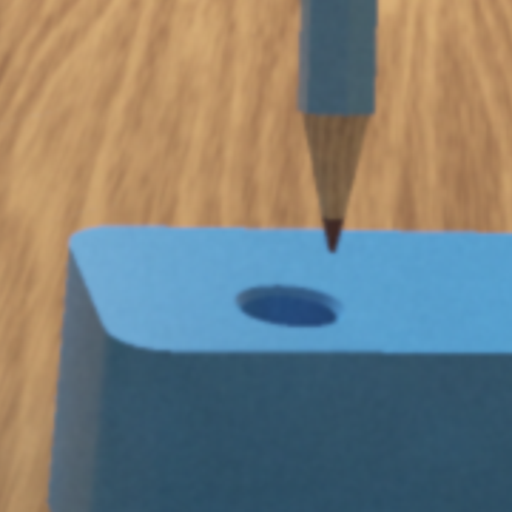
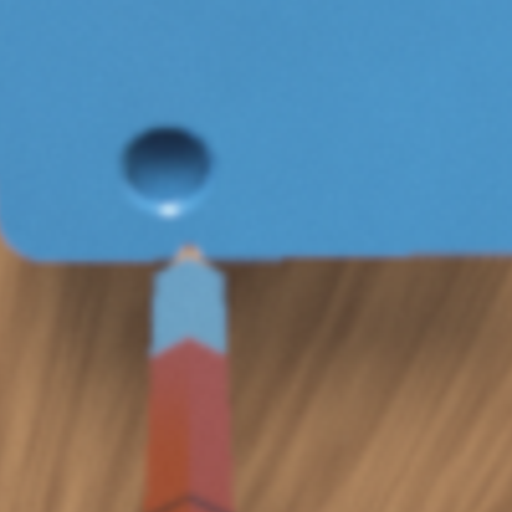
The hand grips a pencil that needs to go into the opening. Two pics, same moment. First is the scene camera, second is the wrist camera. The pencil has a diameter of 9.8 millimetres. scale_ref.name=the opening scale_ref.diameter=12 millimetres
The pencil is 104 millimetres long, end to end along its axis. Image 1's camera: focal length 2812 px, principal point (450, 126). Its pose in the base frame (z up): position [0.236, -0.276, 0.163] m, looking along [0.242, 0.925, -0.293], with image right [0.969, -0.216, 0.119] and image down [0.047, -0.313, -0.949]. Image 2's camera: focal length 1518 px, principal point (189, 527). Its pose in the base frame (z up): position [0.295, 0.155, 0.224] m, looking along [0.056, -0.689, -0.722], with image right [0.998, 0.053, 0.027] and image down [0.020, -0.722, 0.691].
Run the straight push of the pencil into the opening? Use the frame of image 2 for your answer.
Not yet. Tilt the pencil's rear end 13° away from the viewer, pivoting on its leading end. Move the pencil 3 mm to the left and 6 mm toward the viewer. Then push it straight in.
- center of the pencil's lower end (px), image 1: (332, 252)
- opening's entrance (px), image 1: (290, 305)
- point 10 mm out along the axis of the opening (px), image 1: (298, 230)
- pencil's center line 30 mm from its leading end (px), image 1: (338, 5)
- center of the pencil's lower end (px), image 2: (189, 246)
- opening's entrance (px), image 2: (167, 170)
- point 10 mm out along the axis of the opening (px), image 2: (168, 209)
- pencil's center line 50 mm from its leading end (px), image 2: (189, 406)
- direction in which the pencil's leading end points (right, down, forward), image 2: [0.00, -0.51, 0.86]
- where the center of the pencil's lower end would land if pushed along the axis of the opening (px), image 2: (187, 208)
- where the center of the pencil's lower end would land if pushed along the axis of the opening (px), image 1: (323, 325)
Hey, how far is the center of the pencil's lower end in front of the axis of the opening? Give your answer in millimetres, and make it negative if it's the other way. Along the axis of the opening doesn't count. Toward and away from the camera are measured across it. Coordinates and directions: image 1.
5
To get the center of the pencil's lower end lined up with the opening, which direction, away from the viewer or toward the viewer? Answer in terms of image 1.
away
